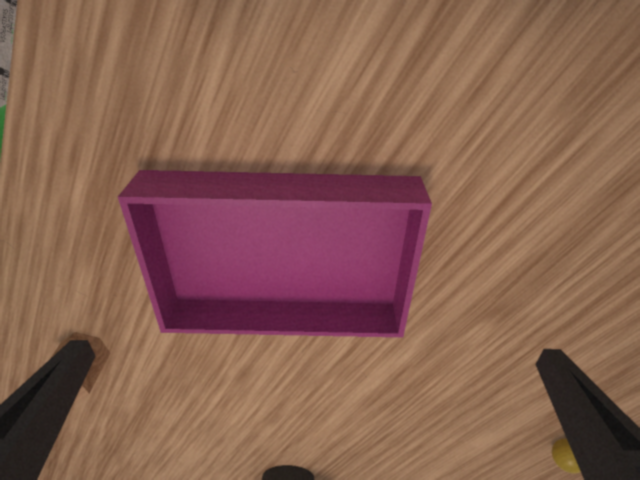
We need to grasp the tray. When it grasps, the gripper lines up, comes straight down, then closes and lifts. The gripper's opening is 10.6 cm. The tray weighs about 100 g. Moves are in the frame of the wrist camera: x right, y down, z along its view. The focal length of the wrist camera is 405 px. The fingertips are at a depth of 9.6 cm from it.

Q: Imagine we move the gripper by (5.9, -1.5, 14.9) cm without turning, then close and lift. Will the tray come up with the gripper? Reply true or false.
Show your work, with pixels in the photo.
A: Open fingertips: (328, 256) and (503, 260)
Their height above the table: 2.5 cm
Way in: clear.
The fingers overlap it by 0.6 cm from their tips.
Width at the pads: 0.3 cm
Once gripped, the pads press on it head-on.
Weight: about 100 g
Center of mass: (282, 254), 8.2 cm horizontally from the middle of where it's gripped
The pads can hold that.
Answer: true

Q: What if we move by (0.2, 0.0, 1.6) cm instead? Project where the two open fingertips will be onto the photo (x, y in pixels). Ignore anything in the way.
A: (132, 332) and (514, 339)

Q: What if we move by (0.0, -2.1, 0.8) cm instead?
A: (108, 259) and (523, 267)
